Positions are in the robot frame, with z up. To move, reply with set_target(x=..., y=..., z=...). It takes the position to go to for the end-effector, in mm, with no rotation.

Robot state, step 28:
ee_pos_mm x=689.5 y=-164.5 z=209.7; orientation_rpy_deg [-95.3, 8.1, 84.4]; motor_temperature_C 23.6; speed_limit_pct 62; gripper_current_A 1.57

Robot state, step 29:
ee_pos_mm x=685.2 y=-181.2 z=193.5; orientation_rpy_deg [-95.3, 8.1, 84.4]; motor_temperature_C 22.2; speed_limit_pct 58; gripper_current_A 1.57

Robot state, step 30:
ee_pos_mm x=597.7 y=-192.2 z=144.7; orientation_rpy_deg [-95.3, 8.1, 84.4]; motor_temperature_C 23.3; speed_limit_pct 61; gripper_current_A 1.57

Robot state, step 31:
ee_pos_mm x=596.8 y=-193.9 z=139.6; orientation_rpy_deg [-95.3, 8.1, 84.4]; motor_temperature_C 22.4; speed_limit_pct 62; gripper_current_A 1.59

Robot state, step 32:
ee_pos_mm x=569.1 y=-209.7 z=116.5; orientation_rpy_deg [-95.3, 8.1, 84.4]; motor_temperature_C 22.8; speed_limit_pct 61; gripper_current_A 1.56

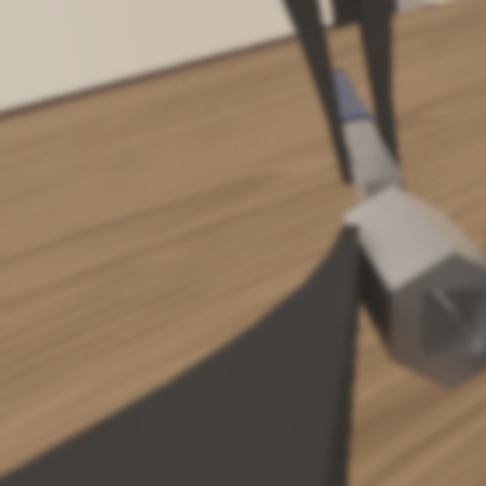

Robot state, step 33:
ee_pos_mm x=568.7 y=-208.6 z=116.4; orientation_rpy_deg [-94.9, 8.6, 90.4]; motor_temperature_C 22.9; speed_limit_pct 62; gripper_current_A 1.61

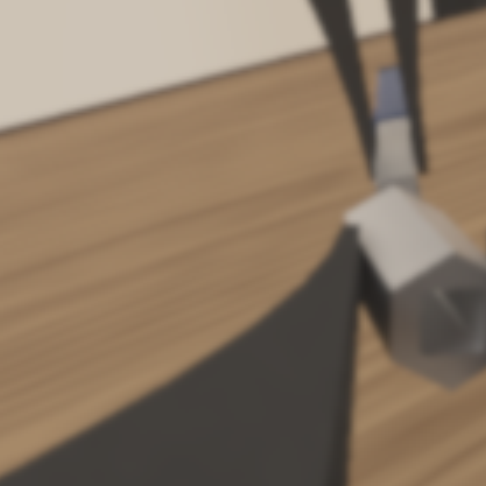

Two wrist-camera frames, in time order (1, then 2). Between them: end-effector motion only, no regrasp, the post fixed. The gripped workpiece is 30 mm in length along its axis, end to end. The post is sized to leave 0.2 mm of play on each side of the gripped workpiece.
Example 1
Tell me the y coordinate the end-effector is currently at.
-208.6

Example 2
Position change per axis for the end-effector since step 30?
x=-29.0 y=-16.4 z=-28.3
